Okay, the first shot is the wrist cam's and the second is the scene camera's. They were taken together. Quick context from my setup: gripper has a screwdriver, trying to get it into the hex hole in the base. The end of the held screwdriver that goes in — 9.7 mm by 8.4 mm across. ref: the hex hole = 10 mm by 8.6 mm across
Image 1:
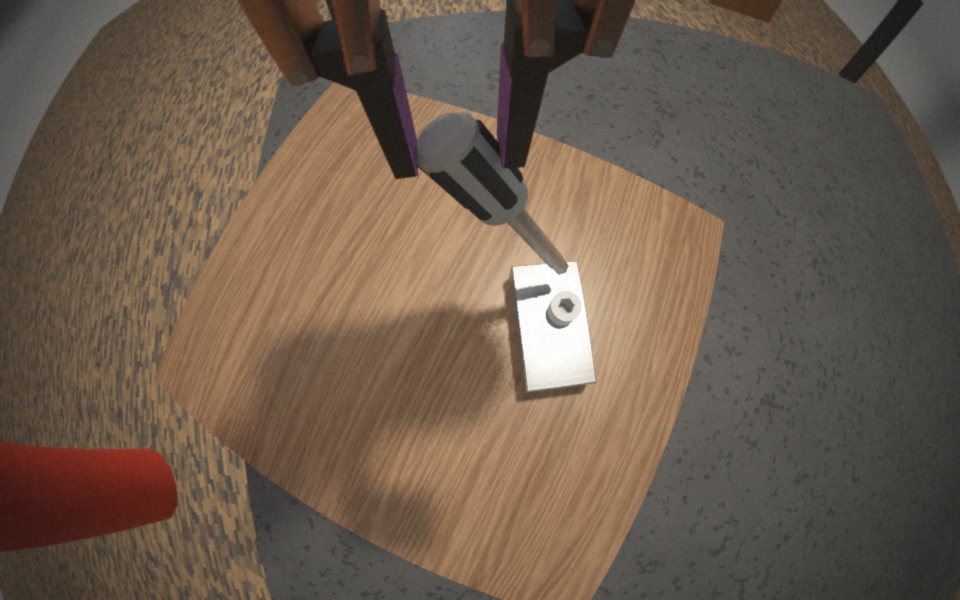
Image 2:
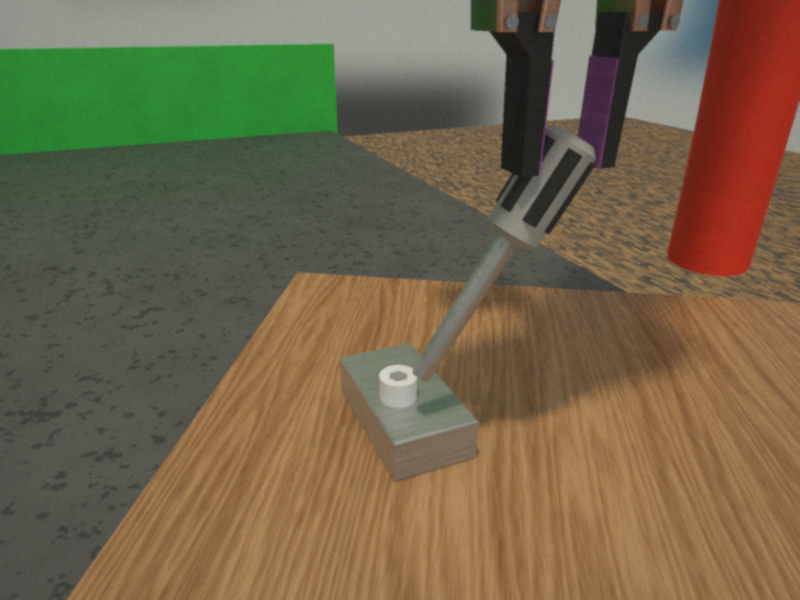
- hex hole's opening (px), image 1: (566, 305)
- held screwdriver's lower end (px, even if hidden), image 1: (561, 268)
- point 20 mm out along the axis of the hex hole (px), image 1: (574, 296)
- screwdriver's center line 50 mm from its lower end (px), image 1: (527, 229)
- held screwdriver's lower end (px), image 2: (420, 375)
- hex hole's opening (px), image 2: (398, 375)
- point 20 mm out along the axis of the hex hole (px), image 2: (398, 340)
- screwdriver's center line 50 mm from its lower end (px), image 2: (478, 285)
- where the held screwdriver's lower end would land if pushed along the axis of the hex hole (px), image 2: (419, 396)
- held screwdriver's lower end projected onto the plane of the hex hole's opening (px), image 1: (557, 274)
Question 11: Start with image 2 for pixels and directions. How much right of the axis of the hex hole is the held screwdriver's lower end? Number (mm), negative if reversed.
10.3
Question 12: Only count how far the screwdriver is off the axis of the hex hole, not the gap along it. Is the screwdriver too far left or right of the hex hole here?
right
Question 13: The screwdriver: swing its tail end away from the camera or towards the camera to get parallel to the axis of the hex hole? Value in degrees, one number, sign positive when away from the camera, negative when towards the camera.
-7
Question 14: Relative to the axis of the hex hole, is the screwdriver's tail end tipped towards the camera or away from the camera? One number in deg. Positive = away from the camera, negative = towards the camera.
7
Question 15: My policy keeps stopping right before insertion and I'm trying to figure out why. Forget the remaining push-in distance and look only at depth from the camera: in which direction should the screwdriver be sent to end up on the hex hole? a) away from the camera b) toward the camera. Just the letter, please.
a
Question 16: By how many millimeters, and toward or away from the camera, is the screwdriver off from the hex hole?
16.7 mm toward the camera.
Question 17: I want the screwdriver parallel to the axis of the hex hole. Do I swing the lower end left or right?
right
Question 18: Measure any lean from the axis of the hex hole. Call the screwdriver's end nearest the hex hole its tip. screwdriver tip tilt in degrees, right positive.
-29
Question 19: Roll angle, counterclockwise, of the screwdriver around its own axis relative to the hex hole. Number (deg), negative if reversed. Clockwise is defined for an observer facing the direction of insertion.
0
